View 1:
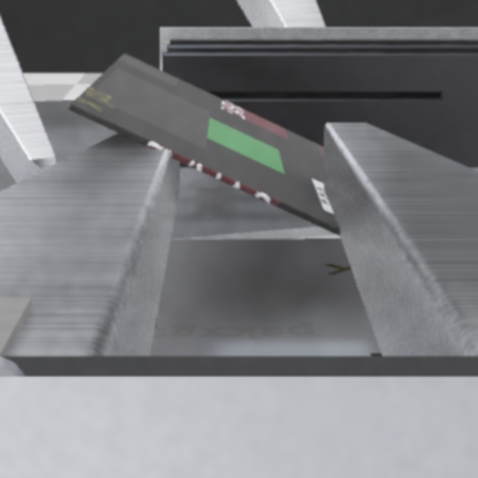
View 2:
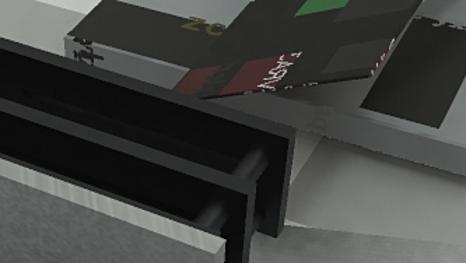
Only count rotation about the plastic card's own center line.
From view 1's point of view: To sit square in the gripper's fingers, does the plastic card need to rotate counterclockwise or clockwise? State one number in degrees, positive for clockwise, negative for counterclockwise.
-25

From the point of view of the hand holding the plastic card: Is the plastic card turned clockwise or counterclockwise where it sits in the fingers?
Clockwise
